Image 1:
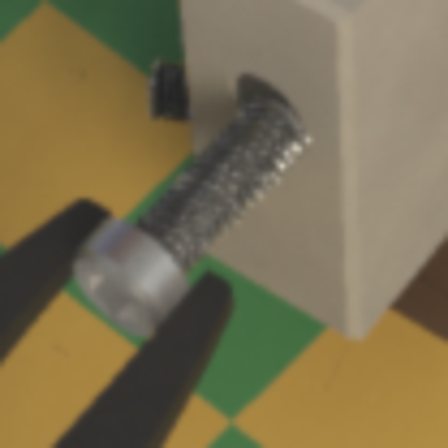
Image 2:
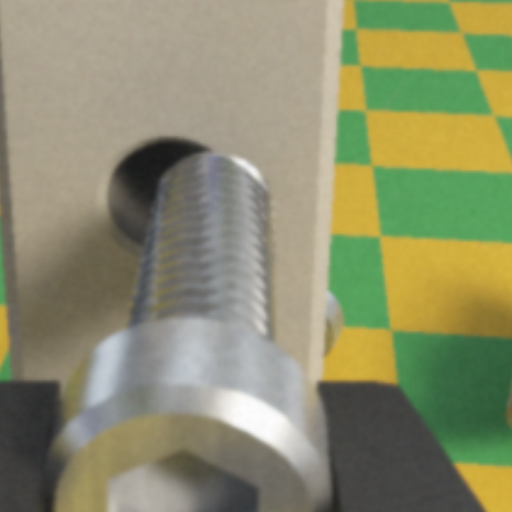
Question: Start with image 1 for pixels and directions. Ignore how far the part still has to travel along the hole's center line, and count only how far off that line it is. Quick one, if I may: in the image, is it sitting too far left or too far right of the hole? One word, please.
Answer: right
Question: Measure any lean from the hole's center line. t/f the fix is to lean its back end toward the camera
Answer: true
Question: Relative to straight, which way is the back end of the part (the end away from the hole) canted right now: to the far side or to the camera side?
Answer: Far side
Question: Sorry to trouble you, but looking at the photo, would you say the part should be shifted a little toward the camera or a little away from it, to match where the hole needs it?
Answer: away
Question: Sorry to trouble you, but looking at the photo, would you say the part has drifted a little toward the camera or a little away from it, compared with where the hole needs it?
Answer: toward
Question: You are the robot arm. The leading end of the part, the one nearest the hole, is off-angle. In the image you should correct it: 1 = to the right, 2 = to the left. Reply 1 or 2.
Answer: 2
